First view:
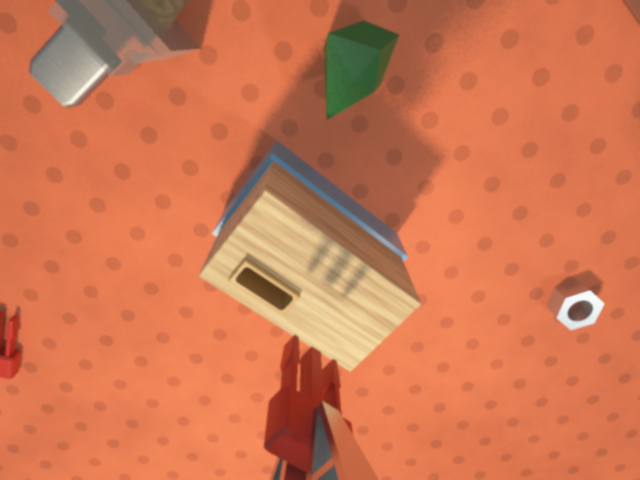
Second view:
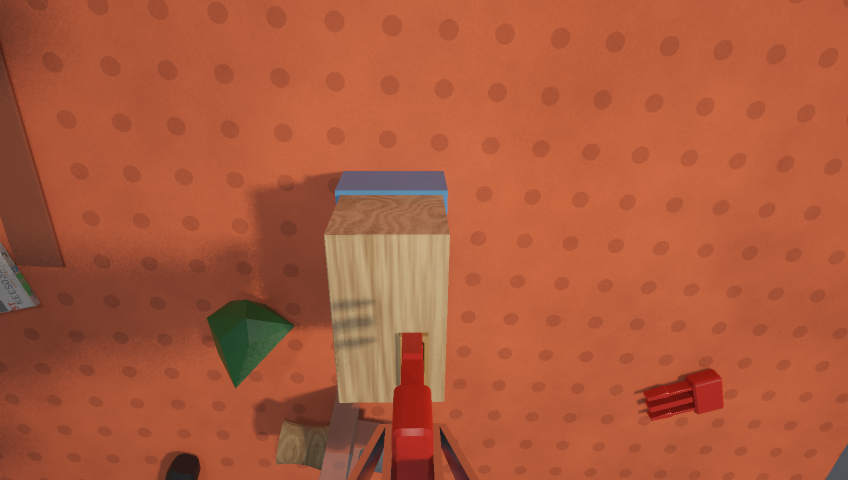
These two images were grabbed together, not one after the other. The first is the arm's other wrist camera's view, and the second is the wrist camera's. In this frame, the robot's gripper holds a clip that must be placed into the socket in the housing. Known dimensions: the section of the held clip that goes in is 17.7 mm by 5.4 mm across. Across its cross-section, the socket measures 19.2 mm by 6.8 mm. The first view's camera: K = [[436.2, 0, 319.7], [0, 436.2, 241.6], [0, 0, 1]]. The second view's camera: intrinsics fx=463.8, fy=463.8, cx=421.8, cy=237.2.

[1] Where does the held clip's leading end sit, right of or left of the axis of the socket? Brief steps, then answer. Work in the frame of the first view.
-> Tip at (310, 353), socket at (264, 289)
Gap along the axis ≈ 18.3 mm
Pushed straight in, it lands at (310, 317)
Its miss has a component of 48.2 px right
Scale that way ≈ 3.09 px/mm
Offset = 48.2 / 3.09 = 15.6 mm
Final answer: right
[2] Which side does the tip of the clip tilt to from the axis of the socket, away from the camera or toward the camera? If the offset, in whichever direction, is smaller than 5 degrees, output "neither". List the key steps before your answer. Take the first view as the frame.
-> If it were straight, the clip would be seen about 39° from end-on
It's seen about 39° from end-on
Its back end leans 39 - 39 = 0°
Final answer: neither
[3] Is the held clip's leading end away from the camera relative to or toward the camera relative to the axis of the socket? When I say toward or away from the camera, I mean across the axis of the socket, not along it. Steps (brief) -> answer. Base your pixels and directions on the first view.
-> The first view: tip at (310, 353), socket at (264, 289)
The second view: tip at (412, 356), socket at (413, 364)
Let g be the gap along the axis, d the offset away from the first view's camera, and s the offset to the right in the first view
s ≈ 15.6 mm
In the first view it looks 16.2 mm out along the axis: 0.52 g + 0.85 d - 0.09 s = 16.2
In the second view it looks -2.2 mm out along the axis: 0.64 g - 0.41 d - 0.64 s = -2.2
Solving: g = 18.3 mm, d = 9.5 mm
Final answer: away
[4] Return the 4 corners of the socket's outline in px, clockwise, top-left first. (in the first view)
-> (245, 265), (295, 297), (282, 311), (233, 280)
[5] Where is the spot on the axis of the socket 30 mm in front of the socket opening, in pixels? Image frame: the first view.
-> (253, 349)
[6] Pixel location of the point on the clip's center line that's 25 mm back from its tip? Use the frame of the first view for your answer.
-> (311, 421)
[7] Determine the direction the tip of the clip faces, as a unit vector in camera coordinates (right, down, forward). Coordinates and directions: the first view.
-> [-0.02, -0.42, 0.91]
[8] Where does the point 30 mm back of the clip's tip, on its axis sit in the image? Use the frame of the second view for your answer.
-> (412, 446)
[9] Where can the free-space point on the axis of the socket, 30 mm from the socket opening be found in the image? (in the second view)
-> (414, 439)
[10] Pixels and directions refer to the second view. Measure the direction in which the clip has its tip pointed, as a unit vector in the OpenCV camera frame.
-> [-0.02, -0.42, 0.91]
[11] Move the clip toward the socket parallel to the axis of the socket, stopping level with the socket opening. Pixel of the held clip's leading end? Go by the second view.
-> (412, 317)
